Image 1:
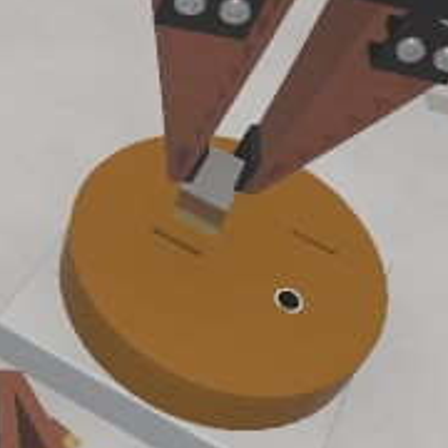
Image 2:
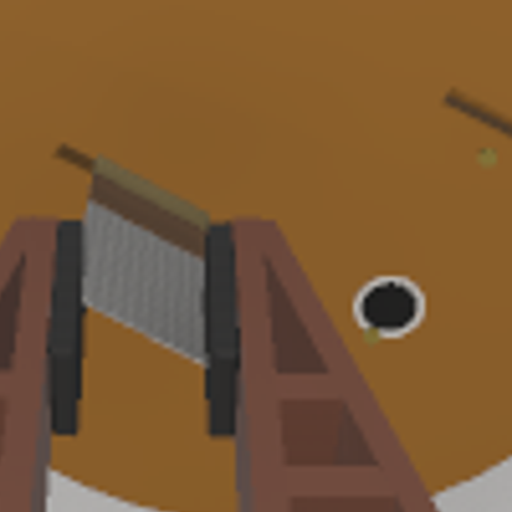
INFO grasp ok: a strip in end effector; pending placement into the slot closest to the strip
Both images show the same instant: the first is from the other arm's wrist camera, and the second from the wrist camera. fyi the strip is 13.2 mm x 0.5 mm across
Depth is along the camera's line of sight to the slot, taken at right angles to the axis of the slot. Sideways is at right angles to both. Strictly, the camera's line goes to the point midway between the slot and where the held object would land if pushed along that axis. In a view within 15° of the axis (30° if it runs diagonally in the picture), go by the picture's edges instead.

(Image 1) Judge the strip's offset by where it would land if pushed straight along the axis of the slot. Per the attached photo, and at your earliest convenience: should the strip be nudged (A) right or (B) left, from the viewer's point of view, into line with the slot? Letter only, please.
B

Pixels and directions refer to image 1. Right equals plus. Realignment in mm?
-3.0 mm

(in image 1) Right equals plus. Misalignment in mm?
3.0 mm

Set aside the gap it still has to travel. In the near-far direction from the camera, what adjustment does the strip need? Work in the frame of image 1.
Move it nearer the camera.

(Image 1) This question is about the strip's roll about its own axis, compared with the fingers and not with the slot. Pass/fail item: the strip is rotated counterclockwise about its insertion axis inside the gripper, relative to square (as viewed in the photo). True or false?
False
